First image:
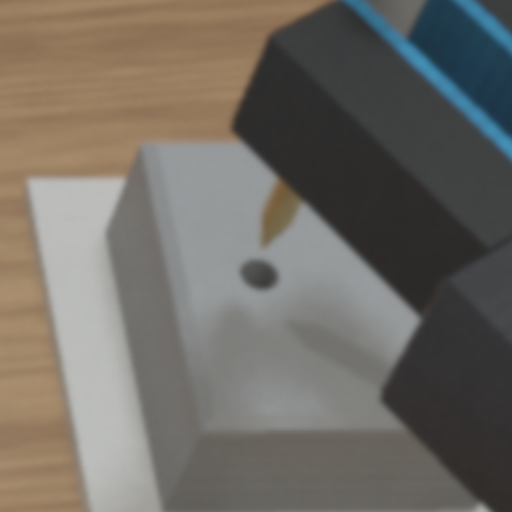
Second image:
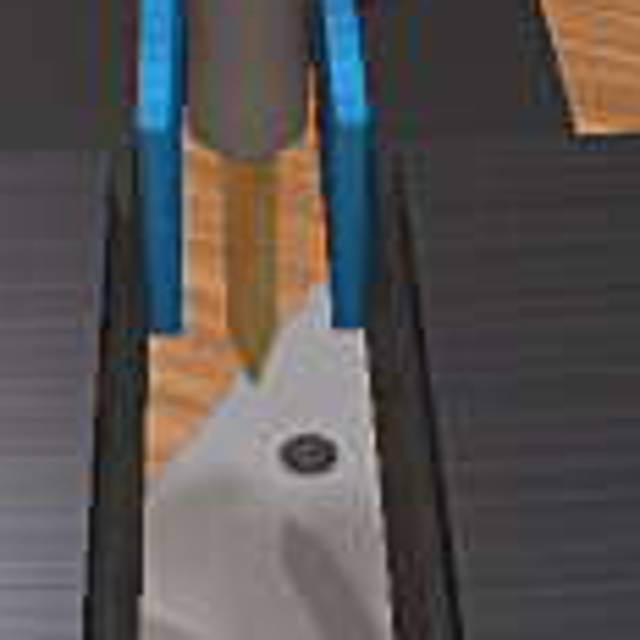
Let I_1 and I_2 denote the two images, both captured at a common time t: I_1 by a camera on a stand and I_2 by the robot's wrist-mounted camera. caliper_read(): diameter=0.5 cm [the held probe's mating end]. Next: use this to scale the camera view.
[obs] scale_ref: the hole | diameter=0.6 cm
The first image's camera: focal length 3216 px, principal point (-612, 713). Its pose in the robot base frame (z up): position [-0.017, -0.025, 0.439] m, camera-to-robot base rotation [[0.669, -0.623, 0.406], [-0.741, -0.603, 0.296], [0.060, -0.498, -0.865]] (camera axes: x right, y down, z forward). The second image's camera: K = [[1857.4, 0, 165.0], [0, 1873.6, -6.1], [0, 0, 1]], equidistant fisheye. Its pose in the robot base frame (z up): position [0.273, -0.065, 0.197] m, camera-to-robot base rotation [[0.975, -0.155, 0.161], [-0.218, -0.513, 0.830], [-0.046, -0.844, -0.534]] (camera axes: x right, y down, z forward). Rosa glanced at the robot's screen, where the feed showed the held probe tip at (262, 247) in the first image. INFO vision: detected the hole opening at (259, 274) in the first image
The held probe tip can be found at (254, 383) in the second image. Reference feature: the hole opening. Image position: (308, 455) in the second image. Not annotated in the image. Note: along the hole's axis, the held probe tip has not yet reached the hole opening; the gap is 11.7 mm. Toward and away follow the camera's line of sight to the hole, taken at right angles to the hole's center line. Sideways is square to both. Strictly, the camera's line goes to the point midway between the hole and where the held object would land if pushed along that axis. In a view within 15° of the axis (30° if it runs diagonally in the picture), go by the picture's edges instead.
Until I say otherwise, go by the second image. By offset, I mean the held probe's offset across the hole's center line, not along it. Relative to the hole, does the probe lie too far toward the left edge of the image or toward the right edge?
It lies too far toward the left edge.
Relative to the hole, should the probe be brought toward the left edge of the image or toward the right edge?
It should be brought toward the right edge.
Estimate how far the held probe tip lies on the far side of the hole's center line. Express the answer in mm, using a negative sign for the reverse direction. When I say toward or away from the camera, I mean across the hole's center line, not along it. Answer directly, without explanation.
-2
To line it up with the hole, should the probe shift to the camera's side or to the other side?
the other side
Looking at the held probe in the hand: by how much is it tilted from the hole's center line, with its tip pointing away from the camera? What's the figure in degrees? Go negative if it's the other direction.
0
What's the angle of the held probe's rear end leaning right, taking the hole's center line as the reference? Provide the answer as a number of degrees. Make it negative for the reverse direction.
0
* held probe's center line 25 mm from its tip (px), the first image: (314, 136)
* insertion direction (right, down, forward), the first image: [-0.06, 0.50, 0.86]
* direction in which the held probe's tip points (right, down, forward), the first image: [-0.06, 0.50, 0.86]
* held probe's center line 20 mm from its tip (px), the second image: (250, 223)
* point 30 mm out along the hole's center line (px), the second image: (309, 226)
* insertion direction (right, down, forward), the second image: [0.05, 0.84, 0.53]
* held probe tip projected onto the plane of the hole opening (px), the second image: (256, 466)
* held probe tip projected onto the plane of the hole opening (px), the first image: (239, 296)
